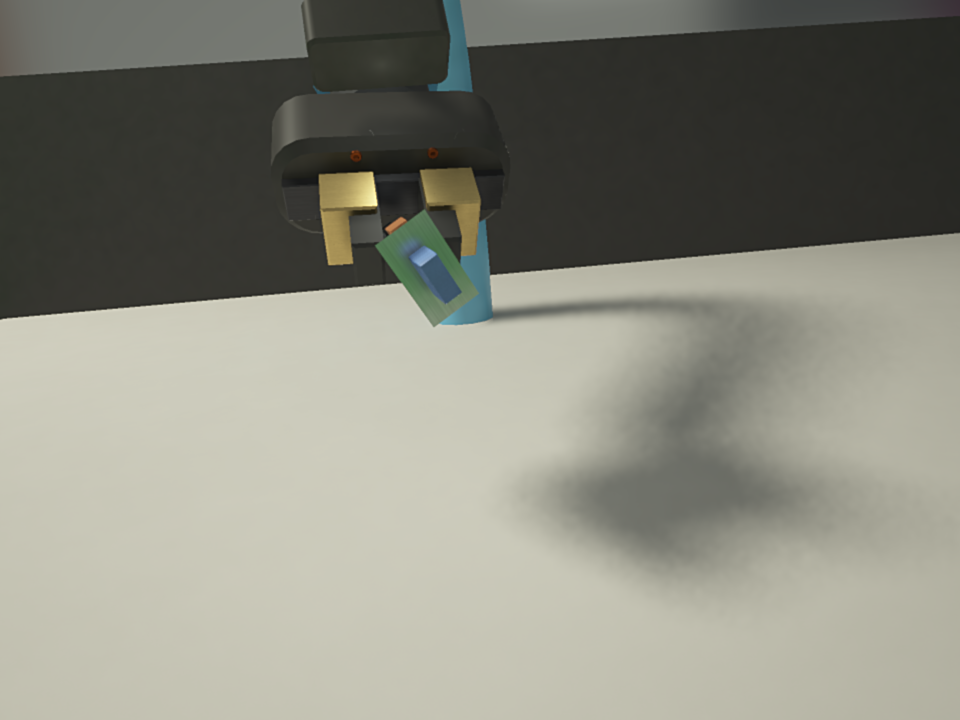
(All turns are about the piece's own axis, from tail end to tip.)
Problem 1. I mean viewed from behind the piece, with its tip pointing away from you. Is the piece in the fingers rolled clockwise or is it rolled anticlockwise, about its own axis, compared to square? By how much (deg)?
31° clockwise
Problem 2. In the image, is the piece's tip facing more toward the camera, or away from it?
Toward
